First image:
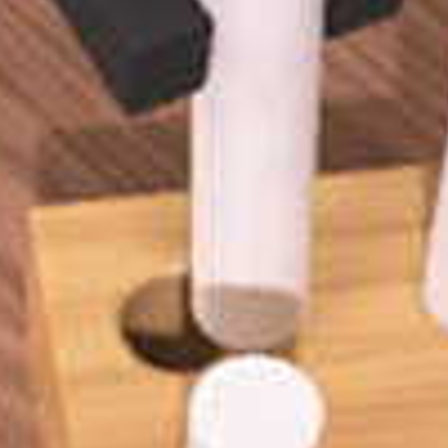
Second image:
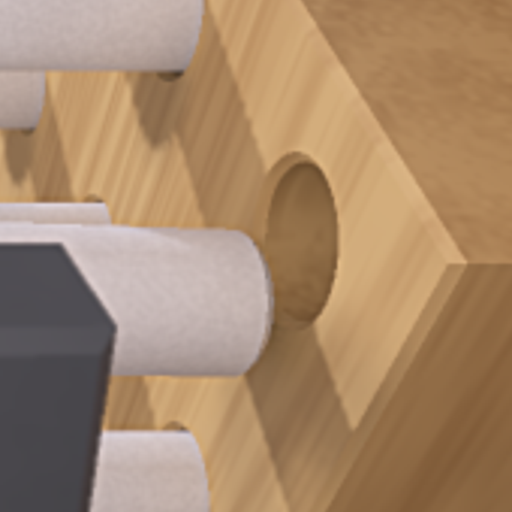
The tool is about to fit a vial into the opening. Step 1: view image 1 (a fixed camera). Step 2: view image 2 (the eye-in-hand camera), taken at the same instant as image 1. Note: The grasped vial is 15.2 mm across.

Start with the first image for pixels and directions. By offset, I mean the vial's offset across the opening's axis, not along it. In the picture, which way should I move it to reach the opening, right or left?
left
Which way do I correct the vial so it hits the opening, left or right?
left
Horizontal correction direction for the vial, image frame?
left
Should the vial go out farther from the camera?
No
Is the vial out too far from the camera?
Yes
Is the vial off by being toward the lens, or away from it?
Away from the lens, 1.8 mm.
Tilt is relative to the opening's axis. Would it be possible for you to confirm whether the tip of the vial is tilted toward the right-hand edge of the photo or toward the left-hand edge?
It is tilted toward the right-hand edge.
